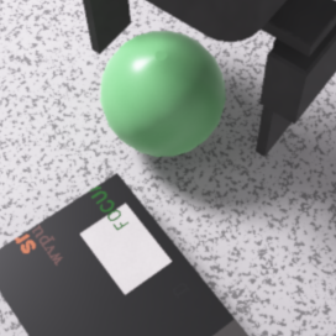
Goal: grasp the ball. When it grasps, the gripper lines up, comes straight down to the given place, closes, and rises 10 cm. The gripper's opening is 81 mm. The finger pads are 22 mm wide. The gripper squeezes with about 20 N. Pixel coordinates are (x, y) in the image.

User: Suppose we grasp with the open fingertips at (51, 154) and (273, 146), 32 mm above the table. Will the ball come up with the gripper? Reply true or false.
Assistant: false
